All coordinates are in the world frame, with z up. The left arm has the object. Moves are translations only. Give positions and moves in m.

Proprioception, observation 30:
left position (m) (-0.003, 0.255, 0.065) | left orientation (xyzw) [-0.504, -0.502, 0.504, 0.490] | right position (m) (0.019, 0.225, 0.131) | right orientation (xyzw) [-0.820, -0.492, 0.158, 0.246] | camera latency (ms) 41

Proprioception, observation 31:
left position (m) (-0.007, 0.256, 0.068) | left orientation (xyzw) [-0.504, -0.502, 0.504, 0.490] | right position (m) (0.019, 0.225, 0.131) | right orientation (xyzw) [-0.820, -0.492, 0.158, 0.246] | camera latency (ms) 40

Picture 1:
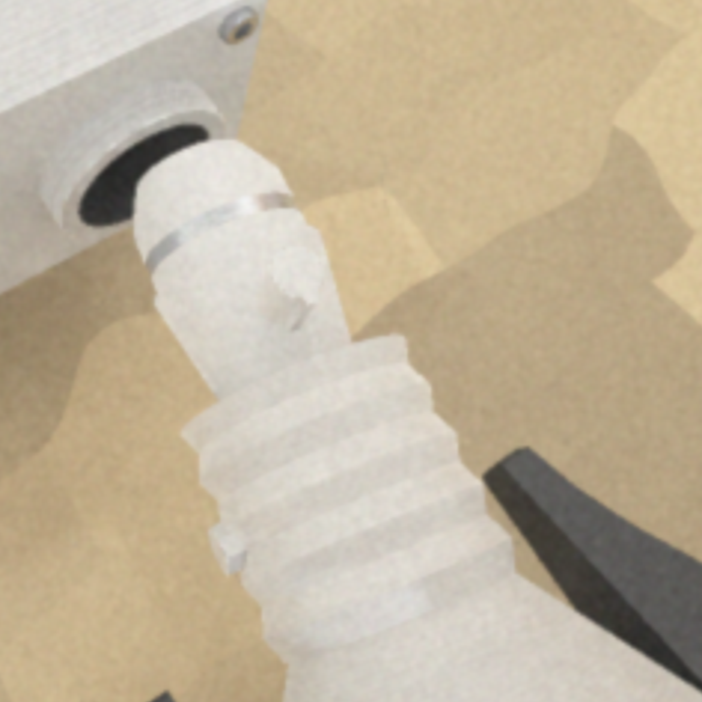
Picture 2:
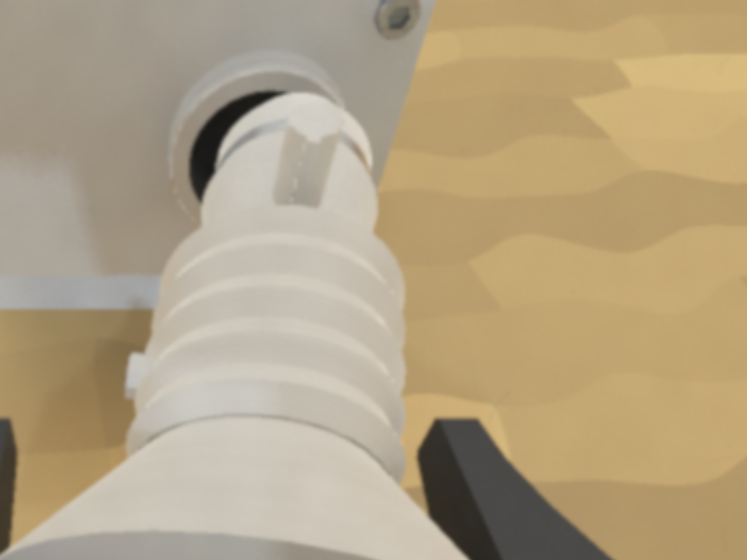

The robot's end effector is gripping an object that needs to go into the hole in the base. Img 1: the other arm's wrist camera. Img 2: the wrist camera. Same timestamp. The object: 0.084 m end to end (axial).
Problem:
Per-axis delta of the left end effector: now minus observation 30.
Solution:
(-0.004, 0.001, 0.003)
